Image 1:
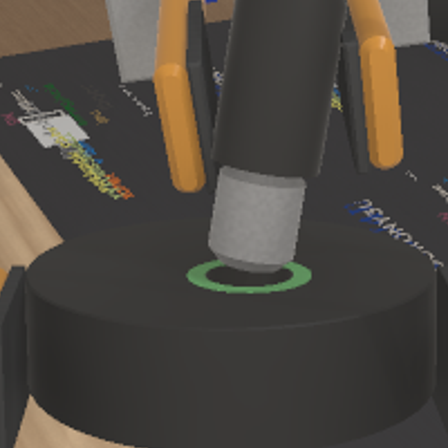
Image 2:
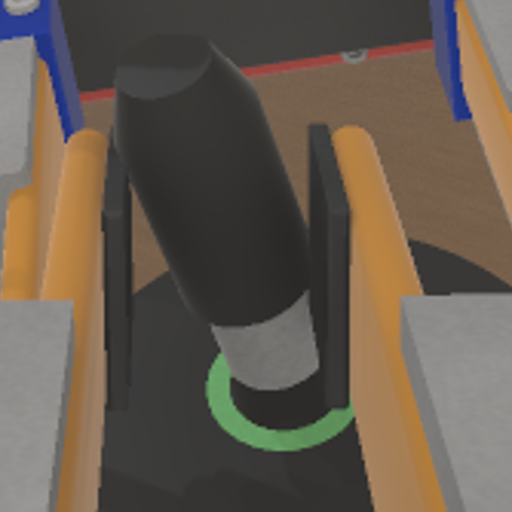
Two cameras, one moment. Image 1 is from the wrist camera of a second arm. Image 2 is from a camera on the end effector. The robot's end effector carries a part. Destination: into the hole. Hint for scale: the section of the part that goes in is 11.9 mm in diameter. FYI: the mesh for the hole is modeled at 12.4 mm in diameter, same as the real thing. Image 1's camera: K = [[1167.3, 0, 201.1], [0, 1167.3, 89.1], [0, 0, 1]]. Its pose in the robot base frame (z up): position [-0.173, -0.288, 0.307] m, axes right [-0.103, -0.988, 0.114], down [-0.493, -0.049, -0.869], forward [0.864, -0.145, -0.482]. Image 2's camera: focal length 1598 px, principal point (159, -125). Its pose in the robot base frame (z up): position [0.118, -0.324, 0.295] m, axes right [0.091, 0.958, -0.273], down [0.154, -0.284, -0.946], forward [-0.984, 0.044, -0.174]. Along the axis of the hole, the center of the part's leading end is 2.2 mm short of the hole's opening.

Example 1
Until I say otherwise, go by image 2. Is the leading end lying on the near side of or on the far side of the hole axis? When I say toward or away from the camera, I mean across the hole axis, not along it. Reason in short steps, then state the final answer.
Image 2: leading end at (282, 355), hole at (285, 384)
Image 1: leading end at (248, 262), hole at (249, 274)
Let g be the gap along the axis, d the offset away from image 2's camera, and s the offset to the right in image 2
s ≈ 0.1 mm
In image 2 it looks 3.0 mm out along the axis: 0.63 g + 0.77 d = 3.0
In image 1 it looks 1.6 mm out along the axis: 0.96 g - 0.27 d - 0.01 s = 1.6
Solving: g = 2.2 mm, d = 2.1 mm
=> Far side
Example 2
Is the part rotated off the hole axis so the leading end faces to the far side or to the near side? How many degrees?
0°
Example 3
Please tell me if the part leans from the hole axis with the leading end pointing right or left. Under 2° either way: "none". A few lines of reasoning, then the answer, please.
Leading end at (282, 355)
30 mm back along its center line: (204, 164)
If it were straight, that would be at (254, 156)
The difference has a component of 50.3 px left
At about 9.95 px/mm, that's 50.3 / 9.95 = 5.1 mm
Its back end leans asin(5.1 / 30) = 10° that way, so its leading end points right
=> Right
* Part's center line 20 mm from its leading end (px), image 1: (271, 121)
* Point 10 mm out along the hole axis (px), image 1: (248, 204)
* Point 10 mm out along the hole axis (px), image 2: (276, 322)
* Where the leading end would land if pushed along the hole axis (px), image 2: (284, 369)
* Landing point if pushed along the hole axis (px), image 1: (248, 278)
